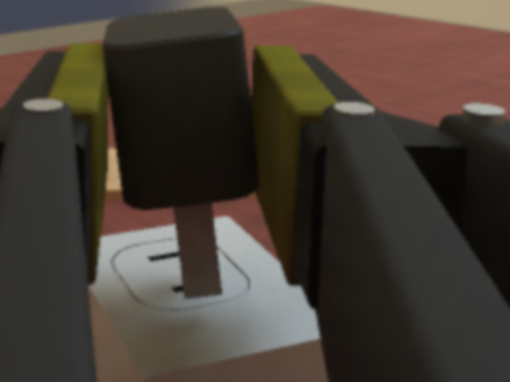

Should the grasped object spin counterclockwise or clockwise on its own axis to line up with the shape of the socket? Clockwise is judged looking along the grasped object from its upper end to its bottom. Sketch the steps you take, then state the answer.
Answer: Across its bottom, its midline runs from [182, 280] to [219, 276]
Matched to the socket, that would run from [183, 283] to [217, 273]
So it's rolled about 19° clockwise
Answer: Counterclockwise
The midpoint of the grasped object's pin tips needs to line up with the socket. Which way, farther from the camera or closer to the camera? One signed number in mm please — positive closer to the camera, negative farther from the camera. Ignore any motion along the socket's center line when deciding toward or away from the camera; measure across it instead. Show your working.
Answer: Bottom at [200, 278], socket at [178, 270]
Gap along the axis ≈ 3.0 mm
Pushed straight in, it lands at [200, 295]
Its miss has a component of 24.2 px closer to the camera
Scale that way ≈ 2.72 px/mm
Offset = 24.2 / 2.72 = 8.9 mm
Answer: -8.9
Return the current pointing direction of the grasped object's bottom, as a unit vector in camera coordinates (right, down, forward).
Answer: [0.12, 0.98, 0.15]
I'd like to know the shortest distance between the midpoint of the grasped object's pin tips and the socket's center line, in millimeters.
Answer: 9.7
